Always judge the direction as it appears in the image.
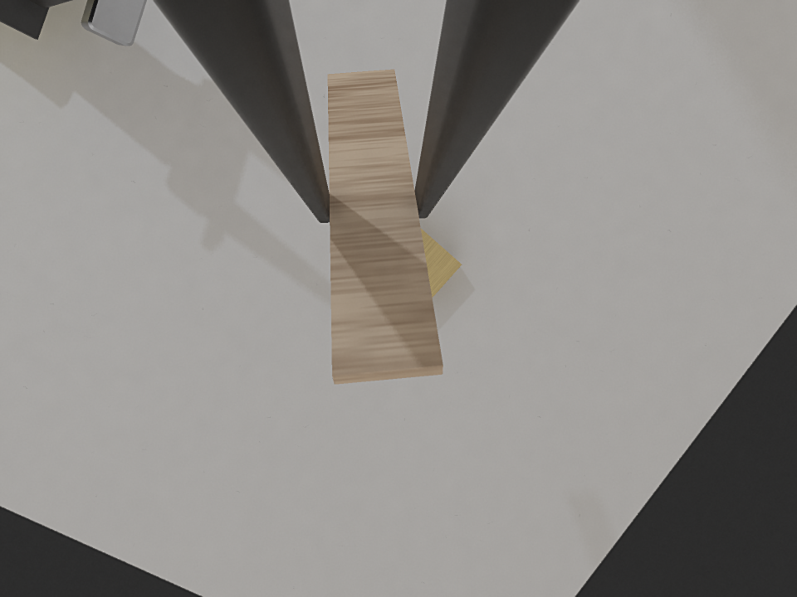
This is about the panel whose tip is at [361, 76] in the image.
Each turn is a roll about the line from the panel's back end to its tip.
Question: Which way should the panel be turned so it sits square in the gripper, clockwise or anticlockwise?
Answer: Clockwise
